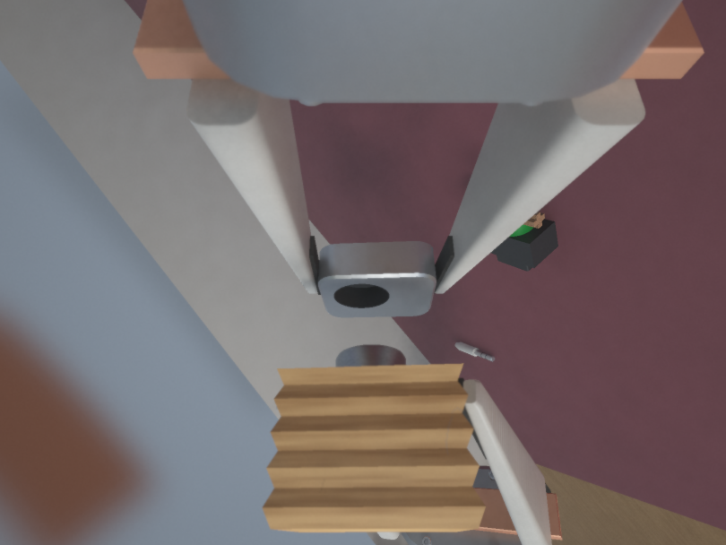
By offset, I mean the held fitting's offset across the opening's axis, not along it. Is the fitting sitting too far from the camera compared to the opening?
No
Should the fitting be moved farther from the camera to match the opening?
Yes
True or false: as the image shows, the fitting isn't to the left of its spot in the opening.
True
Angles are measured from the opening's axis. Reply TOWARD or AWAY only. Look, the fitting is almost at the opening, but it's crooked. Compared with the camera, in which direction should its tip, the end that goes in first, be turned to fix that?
TOWARD
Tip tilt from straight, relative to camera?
5° away from the camera.
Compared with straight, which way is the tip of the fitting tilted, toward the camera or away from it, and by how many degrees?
Away from the camera, 5°
